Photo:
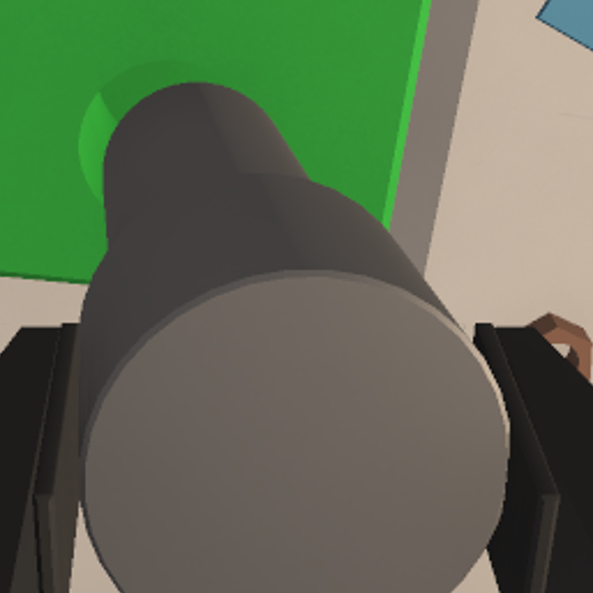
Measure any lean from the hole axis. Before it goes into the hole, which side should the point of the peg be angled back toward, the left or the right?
It should be angled back toward the right.

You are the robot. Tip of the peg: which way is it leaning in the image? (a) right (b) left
b

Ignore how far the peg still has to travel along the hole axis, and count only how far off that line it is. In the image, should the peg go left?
Yes

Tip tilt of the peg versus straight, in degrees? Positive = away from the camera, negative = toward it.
+5°

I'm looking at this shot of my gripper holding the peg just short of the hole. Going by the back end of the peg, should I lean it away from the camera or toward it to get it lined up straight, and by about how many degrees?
Away from the camera, 5°
